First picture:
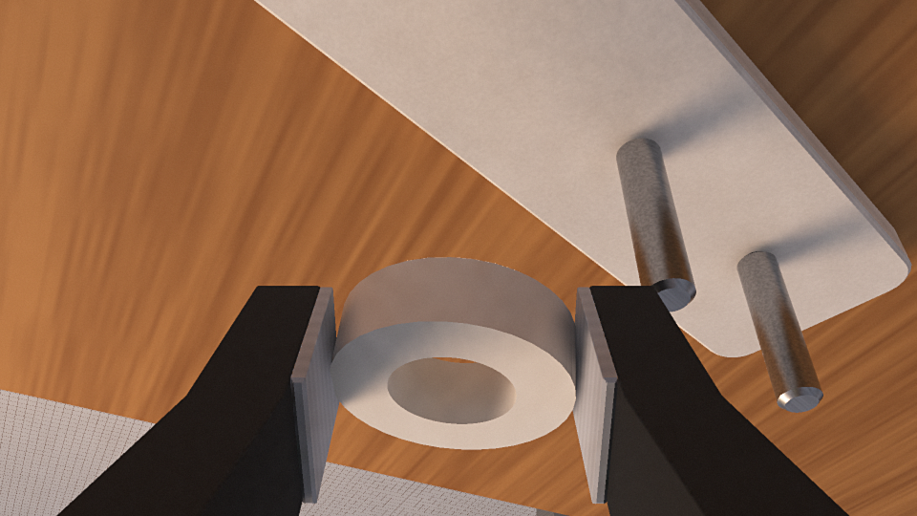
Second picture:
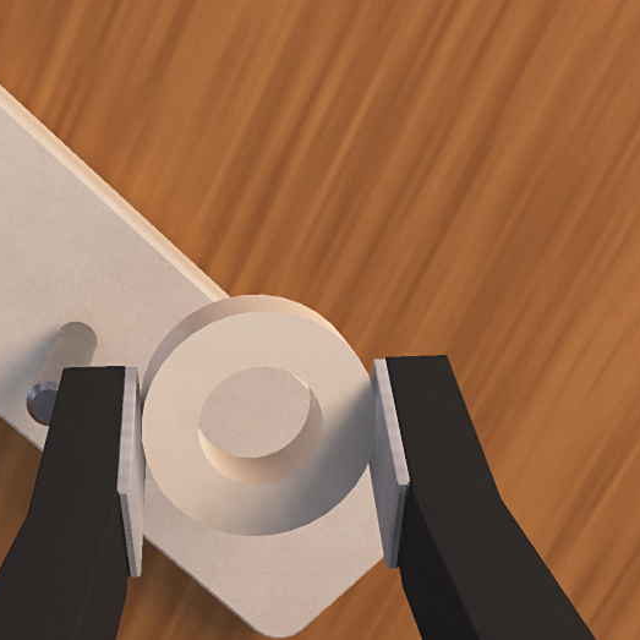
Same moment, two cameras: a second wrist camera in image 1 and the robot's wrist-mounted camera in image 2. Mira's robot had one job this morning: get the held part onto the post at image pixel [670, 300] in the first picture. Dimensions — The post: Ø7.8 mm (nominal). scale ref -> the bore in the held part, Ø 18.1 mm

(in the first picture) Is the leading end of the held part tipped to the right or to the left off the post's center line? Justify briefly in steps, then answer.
Leading end at (458, 329)
10 mm back along its center line: (451, 389)
If it were straight, that would be at (458, 387)
The difference has a component of 7.1 px to the left
At about 7.11 px/mm, that's 7.1 / 7.11 = 1.0 mm
Its tail end leans asin(1.0 / 10) = 6° that way, so its leading end points to the right
=> Right
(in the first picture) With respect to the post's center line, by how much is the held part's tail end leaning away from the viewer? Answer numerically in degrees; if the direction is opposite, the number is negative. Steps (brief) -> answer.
Leading end at (458, 329)
10 mm back along its center line: (451, 389)
If it were straight, that would be at (458, 387)
The difference has a component of 1.0 px away from the viewer
At about 4.05 px/mm, that's 1.0 / 4.05 = 0.2 mm
Its tail end leans asin(0.2 / 10) = 1° that way, so its leading end points toward the viewer
=> 1
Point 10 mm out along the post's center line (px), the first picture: (683, 355)
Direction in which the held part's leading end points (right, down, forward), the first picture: [0.09, -0.77, 0.63]
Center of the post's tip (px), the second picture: (49, 406)
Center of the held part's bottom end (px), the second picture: (251, 402)
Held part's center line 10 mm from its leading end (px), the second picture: (260, 425)
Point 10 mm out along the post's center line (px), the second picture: (39, 431)
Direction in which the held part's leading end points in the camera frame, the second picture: [-0.10, -0.24, 0.97]
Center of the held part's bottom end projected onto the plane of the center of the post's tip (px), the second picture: (251, 392)
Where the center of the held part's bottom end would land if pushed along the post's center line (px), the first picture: (458, 306)
